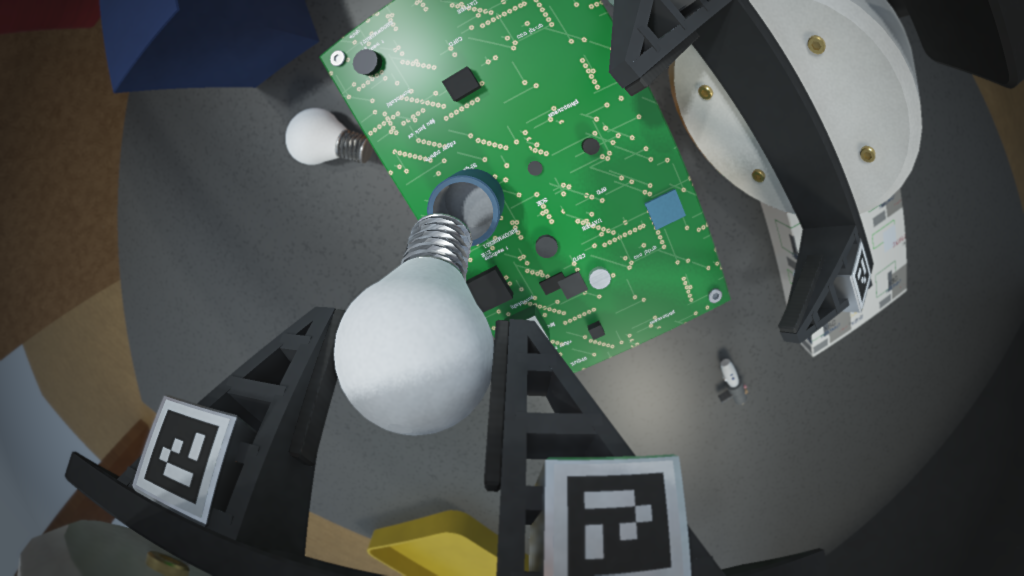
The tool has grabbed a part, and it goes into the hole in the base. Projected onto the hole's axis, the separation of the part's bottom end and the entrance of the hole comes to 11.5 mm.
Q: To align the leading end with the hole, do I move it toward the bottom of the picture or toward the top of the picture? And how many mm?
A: up, 2.8 mm
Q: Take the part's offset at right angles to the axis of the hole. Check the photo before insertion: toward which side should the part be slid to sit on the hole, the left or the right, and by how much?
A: The right, 2.7 mm
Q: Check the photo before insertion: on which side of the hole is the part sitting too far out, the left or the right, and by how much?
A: The left, 2.7 mm
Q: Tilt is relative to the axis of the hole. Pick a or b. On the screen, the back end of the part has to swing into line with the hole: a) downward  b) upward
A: b
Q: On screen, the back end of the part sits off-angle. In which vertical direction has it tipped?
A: Down
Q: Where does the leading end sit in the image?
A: (442, 236)
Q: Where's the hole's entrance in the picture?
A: (462, 212)
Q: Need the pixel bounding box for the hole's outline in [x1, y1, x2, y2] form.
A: [432, 182, 492, 241]
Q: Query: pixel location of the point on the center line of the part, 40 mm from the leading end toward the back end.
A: (404, 402)
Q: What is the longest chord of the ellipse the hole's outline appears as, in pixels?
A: 61 px
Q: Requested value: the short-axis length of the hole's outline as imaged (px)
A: 58 px
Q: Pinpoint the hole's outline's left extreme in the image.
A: (432, 212)
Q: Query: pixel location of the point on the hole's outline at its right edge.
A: (493, 212)
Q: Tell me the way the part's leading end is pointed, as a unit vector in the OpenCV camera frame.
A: [0.04, -0.75, 0.66]
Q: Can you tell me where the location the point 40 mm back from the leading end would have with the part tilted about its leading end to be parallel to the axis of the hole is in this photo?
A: (374, 323)
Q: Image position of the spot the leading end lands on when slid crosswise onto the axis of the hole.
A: (453, 224)
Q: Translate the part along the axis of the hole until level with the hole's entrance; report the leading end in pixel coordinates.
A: (452, 223)
